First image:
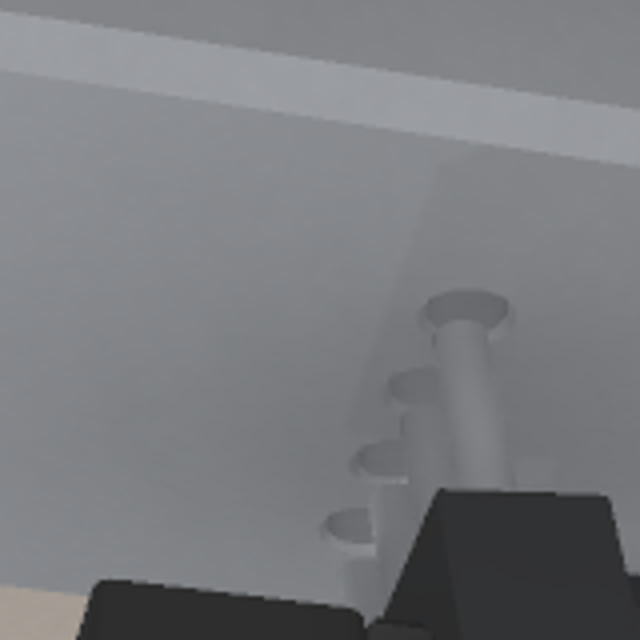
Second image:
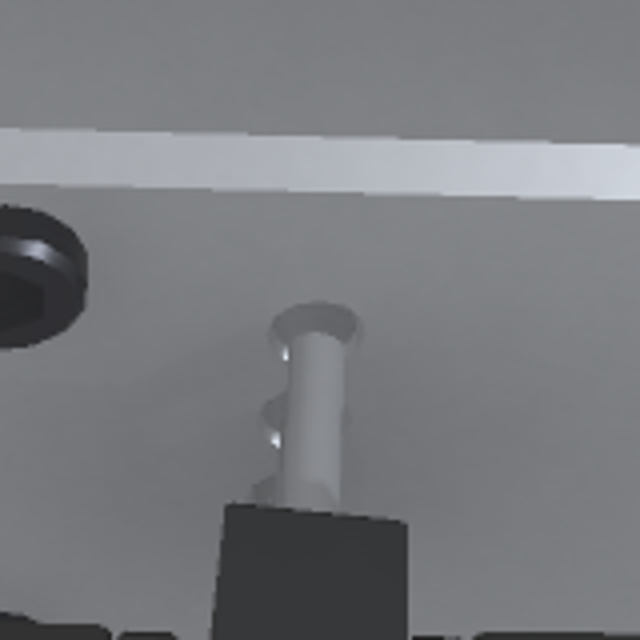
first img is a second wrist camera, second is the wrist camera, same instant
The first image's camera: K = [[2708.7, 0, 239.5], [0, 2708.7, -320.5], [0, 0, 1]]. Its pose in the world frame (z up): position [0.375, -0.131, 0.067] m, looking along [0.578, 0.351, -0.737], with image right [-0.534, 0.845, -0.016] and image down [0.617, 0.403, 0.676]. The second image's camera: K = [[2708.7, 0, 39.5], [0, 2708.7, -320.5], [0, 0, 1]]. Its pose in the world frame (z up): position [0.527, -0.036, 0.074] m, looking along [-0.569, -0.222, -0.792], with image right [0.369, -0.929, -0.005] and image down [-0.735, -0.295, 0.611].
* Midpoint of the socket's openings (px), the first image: [412, 429]
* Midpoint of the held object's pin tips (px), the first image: [408, 459]
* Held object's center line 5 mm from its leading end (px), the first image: [428, 575]
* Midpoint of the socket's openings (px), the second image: [297, 460]
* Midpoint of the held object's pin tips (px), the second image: [299, 465]
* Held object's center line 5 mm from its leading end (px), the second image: [294, 583]
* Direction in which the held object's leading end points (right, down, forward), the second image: [0.11, -0.66, 0.75]
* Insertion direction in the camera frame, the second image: [0.01, -0.61, 0.79]
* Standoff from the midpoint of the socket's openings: 0.8 mm
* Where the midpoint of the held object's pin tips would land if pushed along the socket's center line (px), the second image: [298, 447]
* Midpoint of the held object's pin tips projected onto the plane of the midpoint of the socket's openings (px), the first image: [408, 441]
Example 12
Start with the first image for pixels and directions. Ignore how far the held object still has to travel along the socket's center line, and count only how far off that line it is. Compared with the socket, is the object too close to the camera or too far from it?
Too far
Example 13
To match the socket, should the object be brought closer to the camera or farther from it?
Closer
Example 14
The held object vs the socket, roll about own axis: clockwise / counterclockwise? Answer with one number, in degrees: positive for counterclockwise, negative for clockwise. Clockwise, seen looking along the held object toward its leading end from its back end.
1
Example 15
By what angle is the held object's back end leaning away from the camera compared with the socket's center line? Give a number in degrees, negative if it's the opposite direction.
-2
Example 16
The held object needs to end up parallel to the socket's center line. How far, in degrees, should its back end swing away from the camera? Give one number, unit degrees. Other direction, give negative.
2
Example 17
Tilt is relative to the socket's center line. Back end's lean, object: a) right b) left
a
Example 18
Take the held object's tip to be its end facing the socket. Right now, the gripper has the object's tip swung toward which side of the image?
Left
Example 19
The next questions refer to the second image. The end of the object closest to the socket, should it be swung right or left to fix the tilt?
It should be swung left.
